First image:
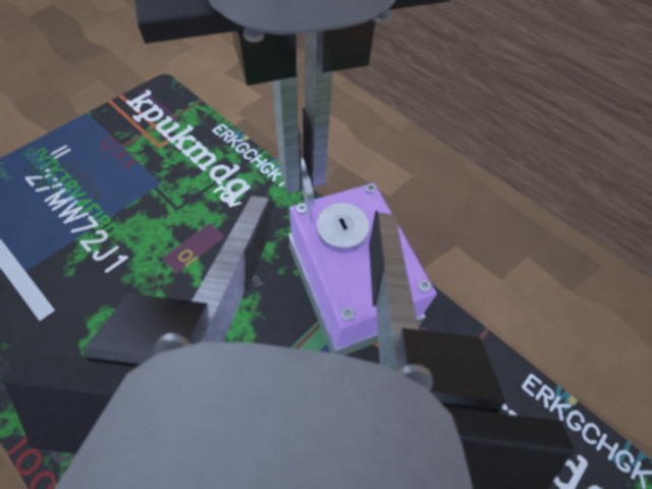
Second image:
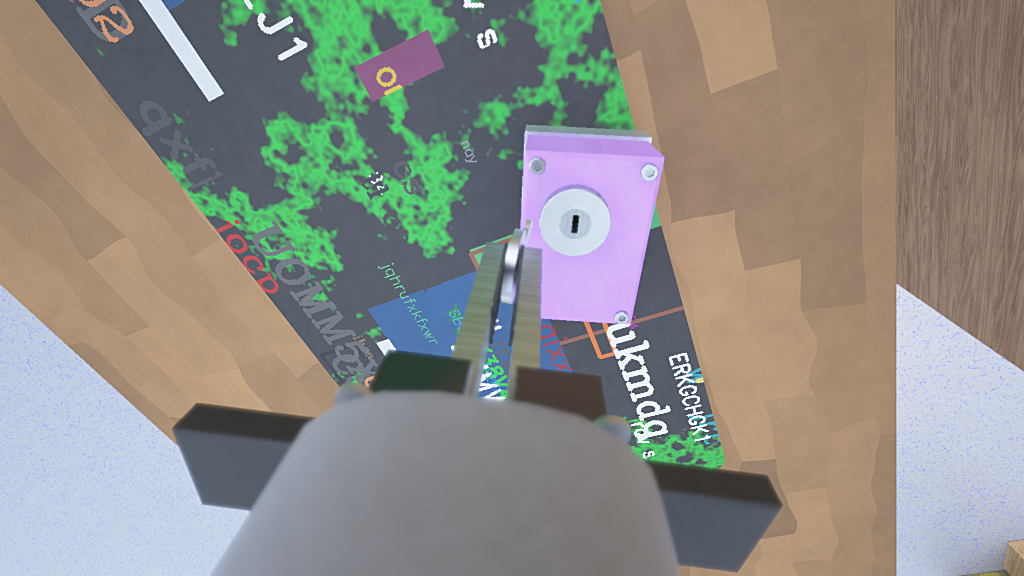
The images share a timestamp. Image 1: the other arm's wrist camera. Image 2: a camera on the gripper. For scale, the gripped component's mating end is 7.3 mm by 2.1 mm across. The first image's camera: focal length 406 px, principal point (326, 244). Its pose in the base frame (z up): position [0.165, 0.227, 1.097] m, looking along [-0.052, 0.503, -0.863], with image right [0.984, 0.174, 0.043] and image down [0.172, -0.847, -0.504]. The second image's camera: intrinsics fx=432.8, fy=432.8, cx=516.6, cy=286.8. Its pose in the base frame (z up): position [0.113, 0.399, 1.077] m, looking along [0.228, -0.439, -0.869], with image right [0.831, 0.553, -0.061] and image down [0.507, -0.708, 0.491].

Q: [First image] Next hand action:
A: Swing the gripped component's tail end 5 deg right and 4 deg farther from the camera, pivoting on its tip. Roll it 4 deg counterclockwise, as seen from its tail end. Move the gripped component 17.9 mm right and 5.5 mm farther from the camera. Then slide it straight in.
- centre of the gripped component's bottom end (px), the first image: (310, 221)
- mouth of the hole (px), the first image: (343, 224)
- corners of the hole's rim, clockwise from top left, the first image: (338, 219), (342, 217), (348, 229), (343, 230)
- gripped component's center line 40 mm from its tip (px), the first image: (303, 177)
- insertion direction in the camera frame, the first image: [-0.04, 0.50, 0.86]
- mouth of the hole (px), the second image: (575, 224)
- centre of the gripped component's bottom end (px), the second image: (530, 222)
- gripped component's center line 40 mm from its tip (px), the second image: (511, 271)
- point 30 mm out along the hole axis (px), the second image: (579, 255)
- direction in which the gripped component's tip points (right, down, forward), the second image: [0.17, -0.51, 0.84]
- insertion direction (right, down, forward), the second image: [0.06, -0.49, 0.87]
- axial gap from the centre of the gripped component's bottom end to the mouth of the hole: 8.4 mm
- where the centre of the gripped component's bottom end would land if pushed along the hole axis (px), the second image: (530, 215)
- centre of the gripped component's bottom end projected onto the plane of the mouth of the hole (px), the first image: (310, 229)
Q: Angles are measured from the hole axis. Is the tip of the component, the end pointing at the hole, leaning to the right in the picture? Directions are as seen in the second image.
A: Yes
